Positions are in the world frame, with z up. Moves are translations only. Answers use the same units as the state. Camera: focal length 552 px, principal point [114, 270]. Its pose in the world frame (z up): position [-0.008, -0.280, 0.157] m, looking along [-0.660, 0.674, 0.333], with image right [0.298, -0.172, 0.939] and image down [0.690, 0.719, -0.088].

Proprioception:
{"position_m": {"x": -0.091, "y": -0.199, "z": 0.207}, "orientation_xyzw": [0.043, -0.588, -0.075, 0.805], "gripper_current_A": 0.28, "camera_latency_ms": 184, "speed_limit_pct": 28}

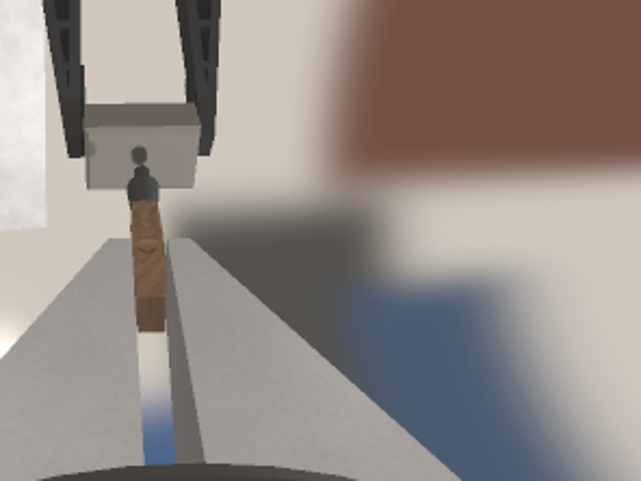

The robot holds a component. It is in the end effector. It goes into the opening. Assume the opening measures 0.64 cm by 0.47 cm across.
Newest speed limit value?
28%
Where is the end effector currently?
{"x": -0.091, "y": -0.199, "z": 0.207}
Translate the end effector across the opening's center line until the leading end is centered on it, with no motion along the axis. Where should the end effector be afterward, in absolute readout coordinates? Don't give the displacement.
{"x": -0.091, "y": -0.196, "z": 0.208}
